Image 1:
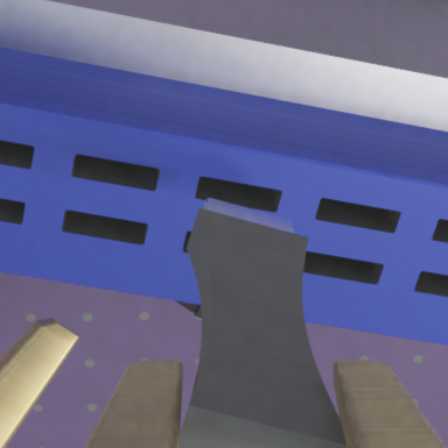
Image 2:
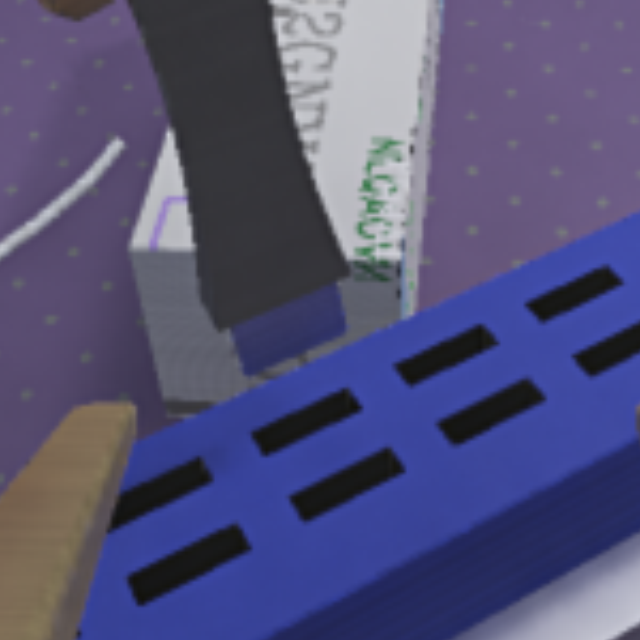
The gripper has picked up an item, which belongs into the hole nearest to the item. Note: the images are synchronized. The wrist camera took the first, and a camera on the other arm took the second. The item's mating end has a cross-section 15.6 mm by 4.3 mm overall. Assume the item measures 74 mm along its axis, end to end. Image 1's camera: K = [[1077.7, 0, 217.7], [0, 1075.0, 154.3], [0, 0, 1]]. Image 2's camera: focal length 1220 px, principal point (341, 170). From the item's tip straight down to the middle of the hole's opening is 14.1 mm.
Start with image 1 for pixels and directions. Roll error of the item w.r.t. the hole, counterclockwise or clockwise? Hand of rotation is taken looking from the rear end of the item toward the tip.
Clockwise

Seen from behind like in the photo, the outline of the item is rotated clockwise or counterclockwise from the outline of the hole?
clockwise

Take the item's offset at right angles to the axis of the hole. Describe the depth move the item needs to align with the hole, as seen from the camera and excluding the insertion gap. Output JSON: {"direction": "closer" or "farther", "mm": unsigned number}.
{"direction": "farther", "mm": 2}

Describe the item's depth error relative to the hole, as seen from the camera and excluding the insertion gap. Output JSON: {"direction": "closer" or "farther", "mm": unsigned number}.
{"direction": "closer", "mm": 2}

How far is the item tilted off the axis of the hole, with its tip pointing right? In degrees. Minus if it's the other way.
1

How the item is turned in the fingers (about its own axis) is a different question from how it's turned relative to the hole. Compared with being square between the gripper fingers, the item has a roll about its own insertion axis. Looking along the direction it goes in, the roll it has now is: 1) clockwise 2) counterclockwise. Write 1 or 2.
1

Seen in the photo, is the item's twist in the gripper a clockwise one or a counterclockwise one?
It's a clockwise twist.

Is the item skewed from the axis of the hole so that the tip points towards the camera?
No

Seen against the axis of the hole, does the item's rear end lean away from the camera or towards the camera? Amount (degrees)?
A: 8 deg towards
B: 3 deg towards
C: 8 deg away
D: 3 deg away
A
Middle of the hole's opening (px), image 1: (238, 194)
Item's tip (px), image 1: (245, 218)
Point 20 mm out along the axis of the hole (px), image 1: (244, 247)
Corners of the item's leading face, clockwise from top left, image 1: (209, 197), (289, 219), (282, 239), (202, 218)
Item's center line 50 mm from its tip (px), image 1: (255, 351)
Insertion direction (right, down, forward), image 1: [-0.03, -0.43, 0.90]
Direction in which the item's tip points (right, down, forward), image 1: [0.00, -0.30, 0.95]
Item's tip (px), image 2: (291, 346)
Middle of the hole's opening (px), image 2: (306, 421)
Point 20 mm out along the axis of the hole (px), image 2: (297, 330)
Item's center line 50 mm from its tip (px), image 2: (210, 38)
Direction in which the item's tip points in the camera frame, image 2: [0.16, 0.78, 0.60]
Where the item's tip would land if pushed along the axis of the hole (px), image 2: (298, 408)
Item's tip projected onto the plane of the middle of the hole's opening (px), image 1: (241, 182)
